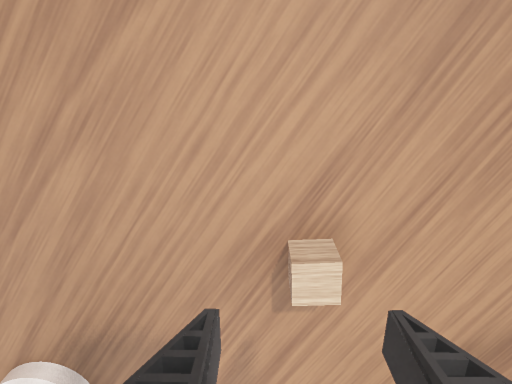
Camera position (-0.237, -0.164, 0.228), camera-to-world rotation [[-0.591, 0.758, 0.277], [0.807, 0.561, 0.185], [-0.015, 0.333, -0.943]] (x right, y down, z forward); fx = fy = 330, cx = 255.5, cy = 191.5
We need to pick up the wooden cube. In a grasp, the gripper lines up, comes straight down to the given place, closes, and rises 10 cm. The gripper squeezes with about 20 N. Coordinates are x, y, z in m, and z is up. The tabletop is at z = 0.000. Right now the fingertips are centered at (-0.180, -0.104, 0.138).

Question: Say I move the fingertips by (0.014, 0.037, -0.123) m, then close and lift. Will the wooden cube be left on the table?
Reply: No

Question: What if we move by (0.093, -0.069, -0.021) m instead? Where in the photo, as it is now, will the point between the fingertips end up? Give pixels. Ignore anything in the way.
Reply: (42, 355)

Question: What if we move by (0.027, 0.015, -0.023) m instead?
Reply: (284, 348)

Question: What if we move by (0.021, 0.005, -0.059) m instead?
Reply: (270, 279)

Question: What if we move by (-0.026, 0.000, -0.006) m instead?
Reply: (347, 268)

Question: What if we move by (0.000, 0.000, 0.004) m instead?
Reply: (303, 339)

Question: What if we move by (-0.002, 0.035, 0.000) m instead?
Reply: (383, 374)
